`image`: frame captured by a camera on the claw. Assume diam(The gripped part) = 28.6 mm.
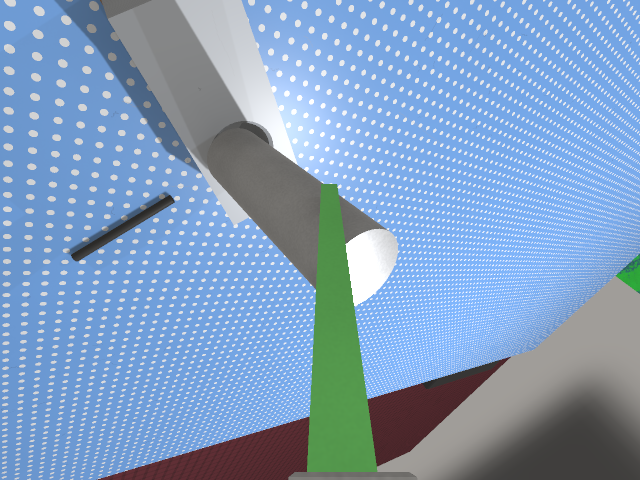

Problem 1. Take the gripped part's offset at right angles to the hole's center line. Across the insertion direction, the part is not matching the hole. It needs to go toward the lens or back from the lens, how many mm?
Back from the lens, 1.7 mm.

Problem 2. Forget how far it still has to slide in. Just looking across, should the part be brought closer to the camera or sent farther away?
farther away

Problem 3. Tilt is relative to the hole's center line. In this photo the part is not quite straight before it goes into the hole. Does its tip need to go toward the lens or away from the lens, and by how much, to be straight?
Toward the lens, 5°

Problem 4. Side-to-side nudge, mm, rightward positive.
4.1 mm

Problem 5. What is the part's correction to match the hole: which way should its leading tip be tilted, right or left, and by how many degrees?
Right, 9 degrees
